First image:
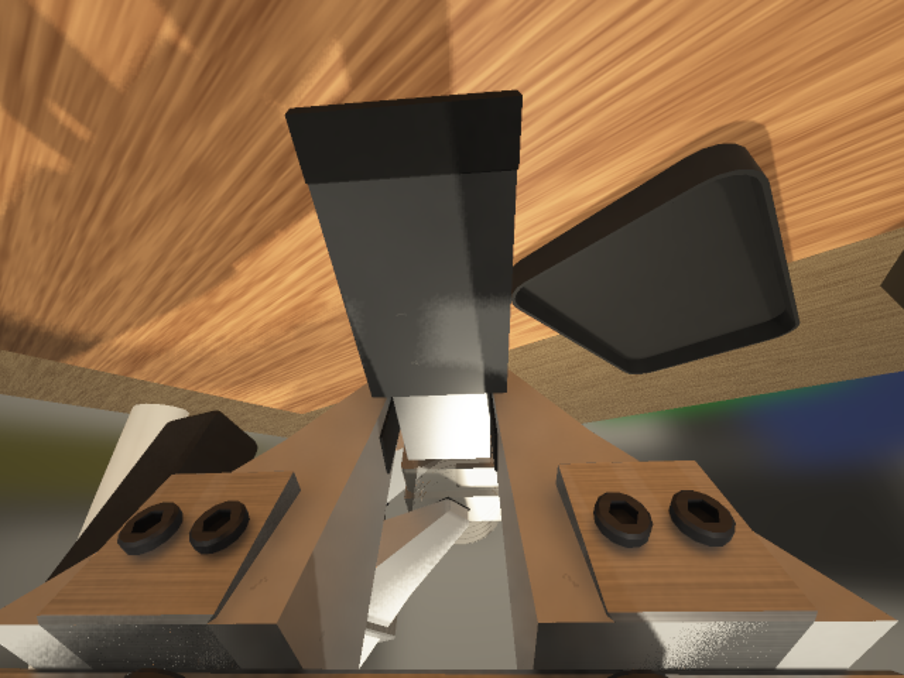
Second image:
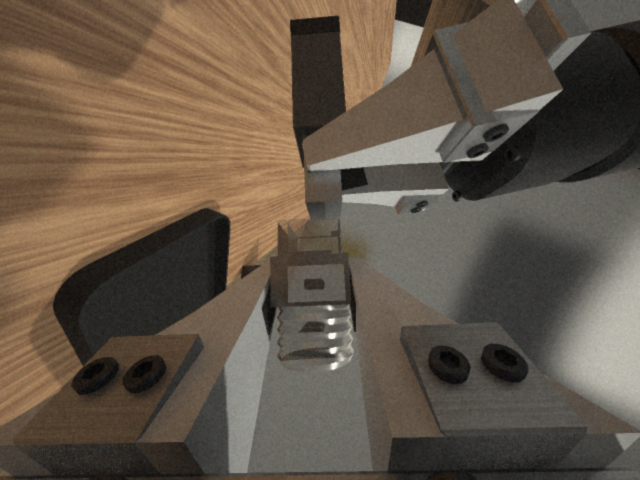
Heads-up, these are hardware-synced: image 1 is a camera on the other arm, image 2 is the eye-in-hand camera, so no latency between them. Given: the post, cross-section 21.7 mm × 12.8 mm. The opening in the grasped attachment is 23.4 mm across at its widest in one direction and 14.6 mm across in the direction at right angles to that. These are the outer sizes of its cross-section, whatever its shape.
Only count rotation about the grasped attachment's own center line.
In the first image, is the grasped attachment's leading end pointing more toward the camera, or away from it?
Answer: Toward
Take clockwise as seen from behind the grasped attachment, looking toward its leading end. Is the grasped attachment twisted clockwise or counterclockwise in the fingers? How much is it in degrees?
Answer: 0°
